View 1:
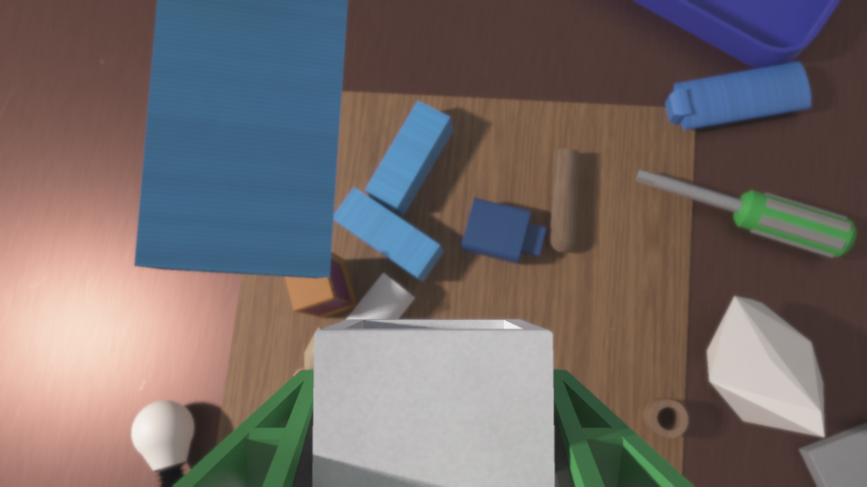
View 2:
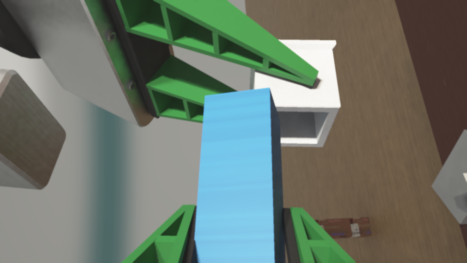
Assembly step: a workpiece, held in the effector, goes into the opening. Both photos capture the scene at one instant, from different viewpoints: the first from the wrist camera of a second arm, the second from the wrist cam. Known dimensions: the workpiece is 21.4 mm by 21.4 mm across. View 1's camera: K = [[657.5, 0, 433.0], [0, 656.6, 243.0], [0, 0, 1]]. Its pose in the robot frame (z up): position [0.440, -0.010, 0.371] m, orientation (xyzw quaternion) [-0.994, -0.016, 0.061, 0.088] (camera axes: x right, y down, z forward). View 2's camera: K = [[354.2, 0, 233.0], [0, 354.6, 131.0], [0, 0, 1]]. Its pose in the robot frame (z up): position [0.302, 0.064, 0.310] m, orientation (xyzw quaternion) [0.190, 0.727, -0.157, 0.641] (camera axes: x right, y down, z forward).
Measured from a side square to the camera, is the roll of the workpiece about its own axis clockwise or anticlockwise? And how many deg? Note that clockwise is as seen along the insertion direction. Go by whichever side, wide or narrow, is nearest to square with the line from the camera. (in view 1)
2° clockwise
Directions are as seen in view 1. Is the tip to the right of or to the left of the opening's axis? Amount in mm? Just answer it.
28 mm left
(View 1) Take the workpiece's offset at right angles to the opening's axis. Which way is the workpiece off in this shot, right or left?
It's off to the left.
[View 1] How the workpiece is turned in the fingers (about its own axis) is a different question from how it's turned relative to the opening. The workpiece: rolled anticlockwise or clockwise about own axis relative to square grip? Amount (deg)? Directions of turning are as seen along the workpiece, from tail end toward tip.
14° anticlockwise
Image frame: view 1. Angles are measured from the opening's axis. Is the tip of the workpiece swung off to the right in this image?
No.
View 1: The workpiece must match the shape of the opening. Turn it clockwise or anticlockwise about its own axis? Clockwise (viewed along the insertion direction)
clockwise
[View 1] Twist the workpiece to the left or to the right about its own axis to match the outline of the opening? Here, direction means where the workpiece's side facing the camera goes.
left
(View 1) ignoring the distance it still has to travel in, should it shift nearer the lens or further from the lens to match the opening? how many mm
further from the lens, 17 mm
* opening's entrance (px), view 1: [433, 323]
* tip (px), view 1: [239, 273]
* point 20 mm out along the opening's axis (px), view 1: [433, 199]
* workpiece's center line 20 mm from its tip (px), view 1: [250, 122]
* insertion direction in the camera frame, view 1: [0.00, 1.00, -0.07]
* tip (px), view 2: [244, 108]
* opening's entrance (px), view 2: [292, 128]
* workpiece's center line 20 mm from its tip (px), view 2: [243, 162]
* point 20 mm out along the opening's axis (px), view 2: [294, 172]
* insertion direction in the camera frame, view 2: [0.03, -0.86, 0.51]
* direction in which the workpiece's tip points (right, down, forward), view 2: [0.02, -0.89, 0.46]
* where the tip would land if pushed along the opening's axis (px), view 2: [244, 90]
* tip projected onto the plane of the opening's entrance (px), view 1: [237, 332]
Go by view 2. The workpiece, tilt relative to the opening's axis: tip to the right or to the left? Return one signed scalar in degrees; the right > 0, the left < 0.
0
